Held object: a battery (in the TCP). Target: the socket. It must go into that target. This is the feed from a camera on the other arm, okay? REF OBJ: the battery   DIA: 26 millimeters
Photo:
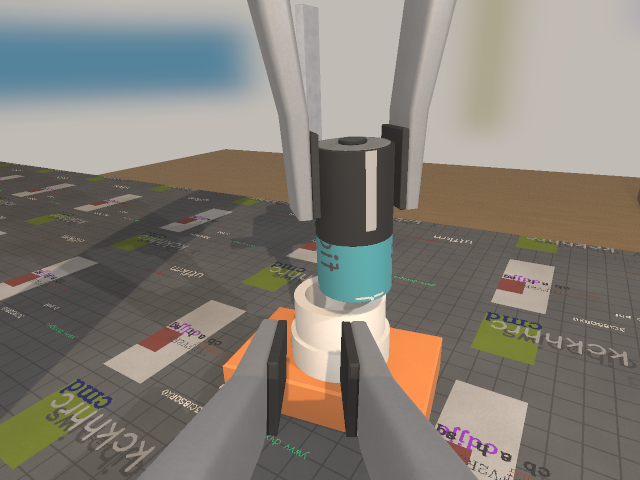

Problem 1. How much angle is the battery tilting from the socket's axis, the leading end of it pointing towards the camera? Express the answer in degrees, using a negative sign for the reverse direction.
-2

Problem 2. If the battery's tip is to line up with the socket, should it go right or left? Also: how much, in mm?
5.7 mm left

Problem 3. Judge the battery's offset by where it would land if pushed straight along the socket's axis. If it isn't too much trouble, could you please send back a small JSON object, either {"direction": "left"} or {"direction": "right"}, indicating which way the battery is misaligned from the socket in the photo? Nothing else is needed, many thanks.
{"direction": "right"}

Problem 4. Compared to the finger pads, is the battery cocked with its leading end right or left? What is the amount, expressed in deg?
1° right

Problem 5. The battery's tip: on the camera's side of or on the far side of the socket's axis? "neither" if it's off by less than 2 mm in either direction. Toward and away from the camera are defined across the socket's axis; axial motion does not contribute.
camera's side

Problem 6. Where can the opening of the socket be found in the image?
(339, 292)

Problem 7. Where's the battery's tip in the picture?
(354, 284)

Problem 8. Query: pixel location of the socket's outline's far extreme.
(340, 277)

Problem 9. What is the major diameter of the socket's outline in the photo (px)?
69

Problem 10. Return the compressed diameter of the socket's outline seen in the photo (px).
33

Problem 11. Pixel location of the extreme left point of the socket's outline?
(305, 292)

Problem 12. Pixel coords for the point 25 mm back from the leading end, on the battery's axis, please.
(353, 218)

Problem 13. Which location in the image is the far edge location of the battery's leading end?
(353, 267)

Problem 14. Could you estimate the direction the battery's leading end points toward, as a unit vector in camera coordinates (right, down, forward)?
[0.05, 0.92, 0.39]

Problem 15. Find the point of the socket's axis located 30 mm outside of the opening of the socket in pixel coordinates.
(338, 222)

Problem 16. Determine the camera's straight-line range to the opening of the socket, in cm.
16.9 cm

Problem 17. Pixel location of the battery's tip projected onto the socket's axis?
(339, 265)

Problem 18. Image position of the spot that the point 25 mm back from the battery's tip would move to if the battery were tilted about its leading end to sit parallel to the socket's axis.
(354, 217)

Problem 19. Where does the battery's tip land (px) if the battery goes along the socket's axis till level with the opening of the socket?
(354, 314)

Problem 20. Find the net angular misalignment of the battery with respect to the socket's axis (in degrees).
2
